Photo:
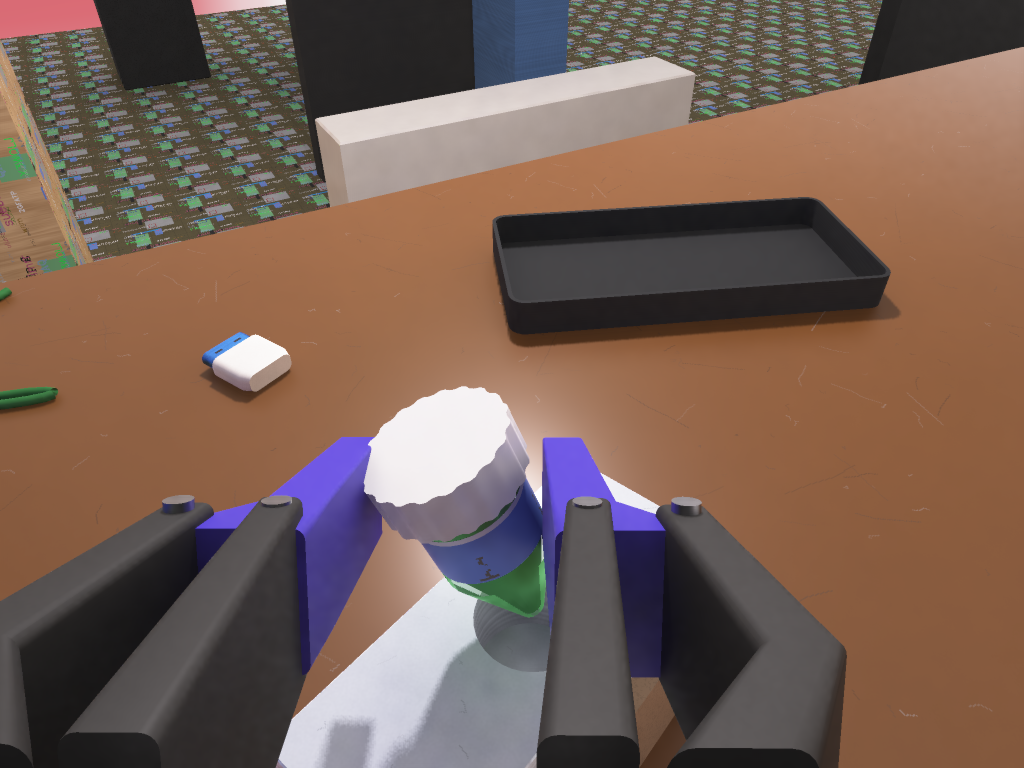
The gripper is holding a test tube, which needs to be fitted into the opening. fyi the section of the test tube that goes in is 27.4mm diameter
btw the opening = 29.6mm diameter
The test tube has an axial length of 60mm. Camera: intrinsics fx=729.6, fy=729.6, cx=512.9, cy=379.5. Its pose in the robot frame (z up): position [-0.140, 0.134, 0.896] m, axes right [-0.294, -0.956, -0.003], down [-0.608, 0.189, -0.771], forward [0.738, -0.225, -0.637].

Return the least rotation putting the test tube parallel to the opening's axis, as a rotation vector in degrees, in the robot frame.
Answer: [19, -8, 0]
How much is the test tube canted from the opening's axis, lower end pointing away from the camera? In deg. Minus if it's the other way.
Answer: -1
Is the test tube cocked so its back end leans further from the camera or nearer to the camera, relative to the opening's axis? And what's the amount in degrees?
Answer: Further, 1°
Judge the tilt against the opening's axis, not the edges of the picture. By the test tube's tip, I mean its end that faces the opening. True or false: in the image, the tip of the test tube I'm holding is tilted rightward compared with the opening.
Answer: True
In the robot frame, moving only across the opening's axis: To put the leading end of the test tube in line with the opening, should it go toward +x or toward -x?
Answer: -x
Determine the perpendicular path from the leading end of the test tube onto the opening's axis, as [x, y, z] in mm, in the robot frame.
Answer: [-2.4, 0.7, 0.0]
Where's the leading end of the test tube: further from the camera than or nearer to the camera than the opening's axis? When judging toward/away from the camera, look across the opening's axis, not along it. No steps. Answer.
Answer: Further
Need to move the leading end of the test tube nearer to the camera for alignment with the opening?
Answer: Yes
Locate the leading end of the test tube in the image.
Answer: [531, 605]
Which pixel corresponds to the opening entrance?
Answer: [531, 616]
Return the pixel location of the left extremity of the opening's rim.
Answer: [473, 614]
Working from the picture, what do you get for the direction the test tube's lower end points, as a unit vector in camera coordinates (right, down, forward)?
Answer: [0.36, 0.74, 0.57]
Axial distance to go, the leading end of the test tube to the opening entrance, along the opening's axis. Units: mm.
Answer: 1.4 mm
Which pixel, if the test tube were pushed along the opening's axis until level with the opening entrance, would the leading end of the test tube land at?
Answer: [531, 608]
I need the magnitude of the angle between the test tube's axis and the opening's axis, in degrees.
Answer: 21°
